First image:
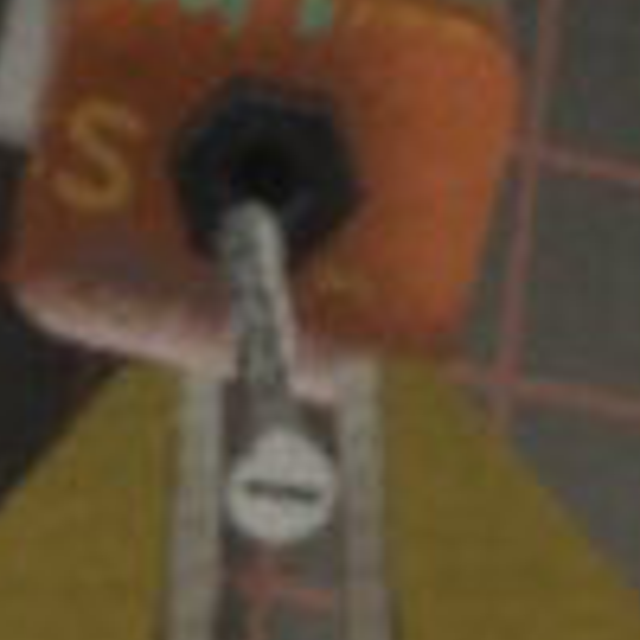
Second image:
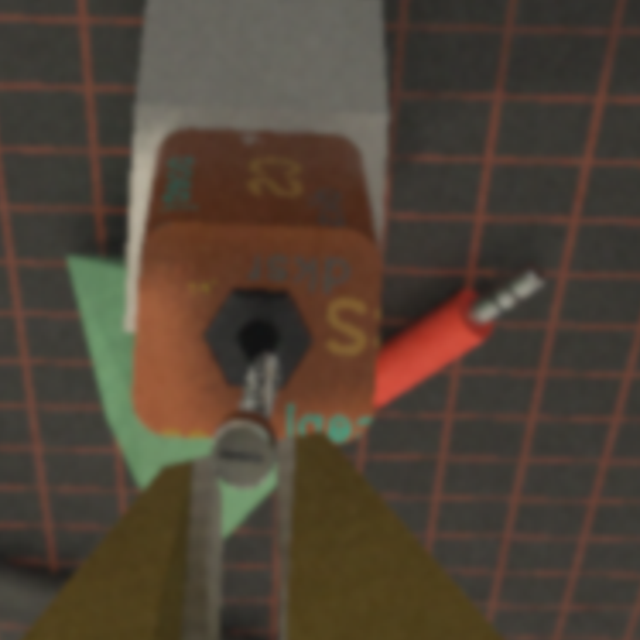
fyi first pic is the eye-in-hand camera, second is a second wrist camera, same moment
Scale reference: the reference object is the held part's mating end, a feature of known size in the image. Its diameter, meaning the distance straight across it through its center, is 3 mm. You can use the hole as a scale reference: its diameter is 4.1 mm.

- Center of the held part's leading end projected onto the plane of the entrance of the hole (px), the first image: [249, 180]
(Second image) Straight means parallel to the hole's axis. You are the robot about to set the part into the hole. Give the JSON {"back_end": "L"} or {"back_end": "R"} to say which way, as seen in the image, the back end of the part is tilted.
{"back_end": "L"}
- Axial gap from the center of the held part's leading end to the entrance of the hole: 4.7 mm
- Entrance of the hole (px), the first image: [263, 184]
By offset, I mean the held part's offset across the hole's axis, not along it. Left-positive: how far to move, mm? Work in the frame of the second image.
0.8 mm
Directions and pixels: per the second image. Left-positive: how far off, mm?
-0.8 mm
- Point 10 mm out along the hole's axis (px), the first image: [262, 295]
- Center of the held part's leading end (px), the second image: [266, 369]
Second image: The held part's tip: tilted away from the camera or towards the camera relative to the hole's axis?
Away
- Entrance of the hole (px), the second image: [258, 342]
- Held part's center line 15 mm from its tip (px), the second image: [245, 445]
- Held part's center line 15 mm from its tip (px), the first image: [277, 456]
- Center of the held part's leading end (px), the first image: [248, 231]
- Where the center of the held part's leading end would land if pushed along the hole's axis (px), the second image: [266, 342]
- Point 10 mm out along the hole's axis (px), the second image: [258, 400]
